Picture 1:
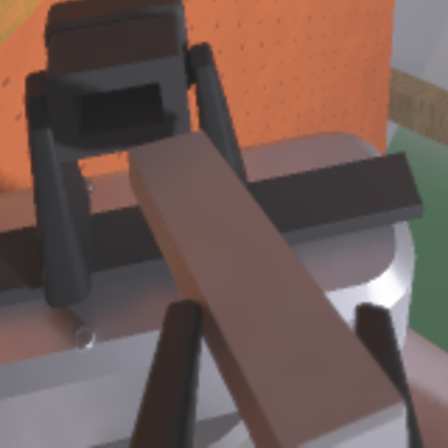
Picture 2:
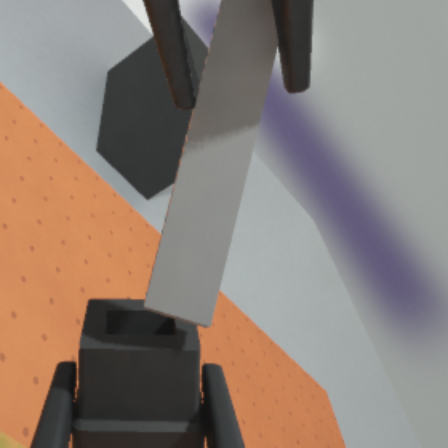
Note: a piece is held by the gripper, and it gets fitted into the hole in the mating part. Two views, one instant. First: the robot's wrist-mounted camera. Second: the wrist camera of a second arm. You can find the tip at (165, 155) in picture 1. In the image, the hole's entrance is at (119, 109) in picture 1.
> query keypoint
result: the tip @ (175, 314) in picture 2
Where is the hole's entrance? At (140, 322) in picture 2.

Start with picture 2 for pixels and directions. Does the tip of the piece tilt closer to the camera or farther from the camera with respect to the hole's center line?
closer

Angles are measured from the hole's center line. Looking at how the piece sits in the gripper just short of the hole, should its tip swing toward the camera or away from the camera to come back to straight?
Its tip should swing 11° away from the camera.

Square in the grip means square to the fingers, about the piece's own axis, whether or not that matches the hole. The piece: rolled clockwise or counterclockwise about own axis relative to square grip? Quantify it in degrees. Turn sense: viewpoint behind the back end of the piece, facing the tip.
counterclockwise, 5°

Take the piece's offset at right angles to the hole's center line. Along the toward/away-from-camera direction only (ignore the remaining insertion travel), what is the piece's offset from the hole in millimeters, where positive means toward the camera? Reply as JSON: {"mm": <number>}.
{"mm": 6.5}

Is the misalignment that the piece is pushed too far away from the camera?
No

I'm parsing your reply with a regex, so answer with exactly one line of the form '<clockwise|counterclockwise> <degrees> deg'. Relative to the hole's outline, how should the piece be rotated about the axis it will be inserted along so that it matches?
counterclockwise 5 deg

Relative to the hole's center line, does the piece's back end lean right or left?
right

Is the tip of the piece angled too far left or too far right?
Too far left
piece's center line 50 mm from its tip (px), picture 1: (266, 321)
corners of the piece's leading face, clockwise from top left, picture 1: (130, 150), (196, 133), (198, 160), (132, 177)
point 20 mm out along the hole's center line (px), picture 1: (118, 183)
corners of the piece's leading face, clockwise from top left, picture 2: (148, 300), (203, 317), (205, 328), (146, 310)
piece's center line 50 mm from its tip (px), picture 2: (231, 89)
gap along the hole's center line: 6.4 mm
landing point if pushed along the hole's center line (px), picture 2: (175, 342)
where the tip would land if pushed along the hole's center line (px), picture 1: (164, 132)

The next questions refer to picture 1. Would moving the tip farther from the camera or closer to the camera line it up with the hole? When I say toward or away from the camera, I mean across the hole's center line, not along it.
closer

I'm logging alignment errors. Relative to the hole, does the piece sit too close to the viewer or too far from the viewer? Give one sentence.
It sits too far from the viewer.

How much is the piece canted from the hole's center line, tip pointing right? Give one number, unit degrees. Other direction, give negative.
-13

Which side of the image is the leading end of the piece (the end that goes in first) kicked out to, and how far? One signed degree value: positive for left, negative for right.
13°
